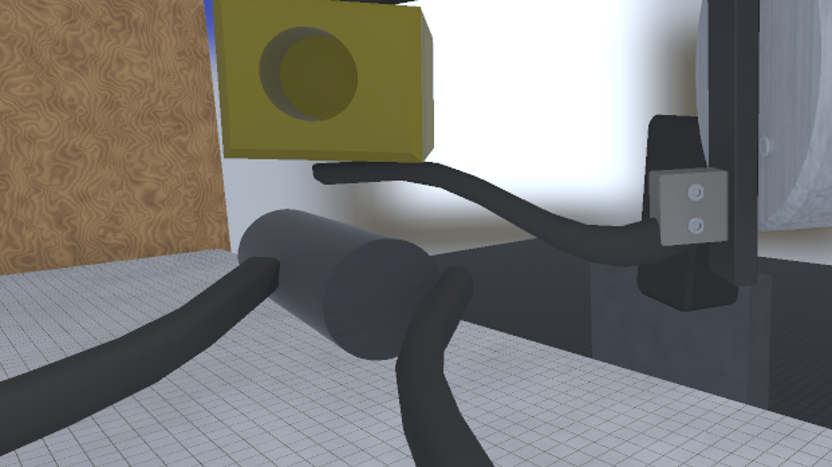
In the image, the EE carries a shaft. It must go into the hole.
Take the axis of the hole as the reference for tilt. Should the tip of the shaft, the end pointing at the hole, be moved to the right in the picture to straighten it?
Yes
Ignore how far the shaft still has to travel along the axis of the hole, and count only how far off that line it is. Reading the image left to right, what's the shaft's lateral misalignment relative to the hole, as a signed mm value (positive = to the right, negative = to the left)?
-5.4 mm
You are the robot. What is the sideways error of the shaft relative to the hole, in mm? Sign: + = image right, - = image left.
-5.4 mm
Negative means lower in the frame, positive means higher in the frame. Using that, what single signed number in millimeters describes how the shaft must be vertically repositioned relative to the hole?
+34.0 mm
